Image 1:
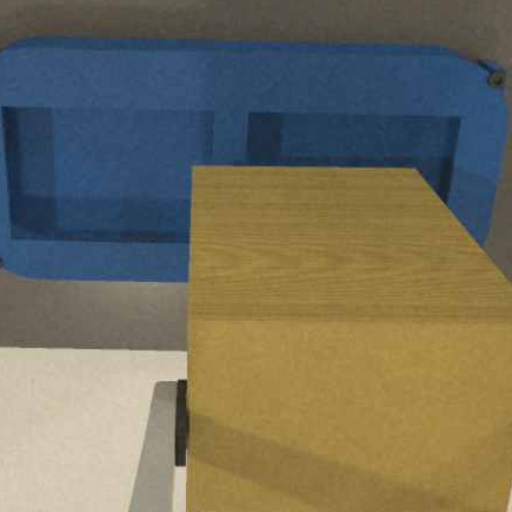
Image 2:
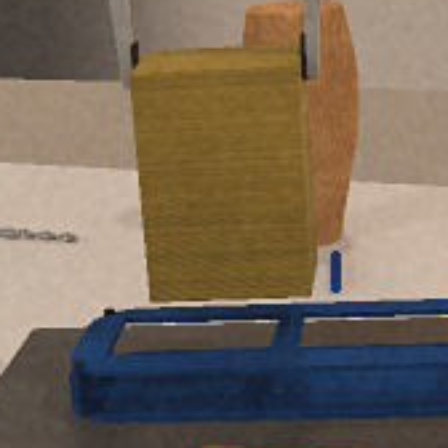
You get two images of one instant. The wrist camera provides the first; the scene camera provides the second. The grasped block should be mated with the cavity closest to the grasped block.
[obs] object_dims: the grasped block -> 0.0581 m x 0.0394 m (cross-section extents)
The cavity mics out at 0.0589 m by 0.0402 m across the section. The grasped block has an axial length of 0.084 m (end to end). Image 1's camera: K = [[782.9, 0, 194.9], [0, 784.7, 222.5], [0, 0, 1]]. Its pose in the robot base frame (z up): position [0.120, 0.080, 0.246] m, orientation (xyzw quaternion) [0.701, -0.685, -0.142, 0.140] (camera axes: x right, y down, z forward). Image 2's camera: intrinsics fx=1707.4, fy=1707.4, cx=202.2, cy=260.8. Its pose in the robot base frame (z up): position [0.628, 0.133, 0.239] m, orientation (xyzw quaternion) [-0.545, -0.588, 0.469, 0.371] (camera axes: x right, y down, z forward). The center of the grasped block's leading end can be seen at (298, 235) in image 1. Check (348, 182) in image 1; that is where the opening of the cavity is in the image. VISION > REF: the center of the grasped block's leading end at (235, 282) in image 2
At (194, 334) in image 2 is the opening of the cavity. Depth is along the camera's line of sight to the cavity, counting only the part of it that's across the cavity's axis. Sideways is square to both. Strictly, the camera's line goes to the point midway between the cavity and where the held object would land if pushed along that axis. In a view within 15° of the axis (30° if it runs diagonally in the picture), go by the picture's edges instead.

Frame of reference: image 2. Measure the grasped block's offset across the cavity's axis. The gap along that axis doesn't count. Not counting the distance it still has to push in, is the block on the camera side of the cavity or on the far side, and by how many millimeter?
On the far side, 7.2 mm.
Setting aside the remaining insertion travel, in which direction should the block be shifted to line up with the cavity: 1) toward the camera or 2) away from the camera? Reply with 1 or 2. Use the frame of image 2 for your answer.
1
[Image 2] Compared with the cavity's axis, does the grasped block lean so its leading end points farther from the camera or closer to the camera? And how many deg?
farther, 1°
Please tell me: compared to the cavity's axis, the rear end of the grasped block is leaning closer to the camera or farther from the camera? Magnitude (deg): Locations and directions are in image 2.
closer, 1°
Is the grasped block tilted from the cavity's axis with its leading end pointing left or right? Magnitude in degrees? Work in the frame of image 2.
0°
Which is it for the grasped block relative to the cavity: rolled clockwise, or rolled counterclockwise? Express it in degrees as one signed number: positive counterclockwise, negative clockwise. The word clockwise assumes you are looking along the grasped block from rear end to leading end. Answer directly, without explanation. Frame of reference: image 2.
1
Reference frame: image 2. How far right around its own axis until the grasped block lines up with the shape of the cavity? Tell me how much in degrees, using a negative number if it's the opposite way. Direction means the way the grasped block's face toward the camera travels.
-1
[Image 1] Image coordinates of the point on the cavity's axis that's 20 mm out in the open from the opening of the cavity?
(361, 209)
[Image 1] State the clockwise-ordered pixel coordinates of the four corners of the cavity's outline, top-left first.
(248, 111), (462, 116), (441, 249), (242, 244)
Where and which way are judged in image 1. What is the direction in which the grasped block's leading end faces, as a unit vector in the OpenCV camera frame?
[0.01, -0.37, 0.93]
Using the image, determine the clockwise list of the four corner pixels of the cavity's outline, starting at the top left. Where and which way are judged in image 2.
(125, 318), (279, 314), (269, 351), (105, 355)
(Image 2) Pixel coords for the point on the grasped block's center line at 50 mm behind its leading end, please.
(225, 150)
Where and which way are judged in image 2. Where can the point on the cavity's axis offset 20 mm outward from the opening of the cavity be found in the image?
(190, 282)
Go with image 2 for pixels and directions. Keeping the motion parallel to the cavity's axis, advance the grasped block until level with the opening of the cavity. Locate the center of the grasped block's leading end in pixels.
(239, 324)
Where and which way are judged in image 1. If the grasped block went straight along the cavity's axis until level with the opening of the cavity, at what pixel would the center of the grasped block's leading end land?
(292, 213)
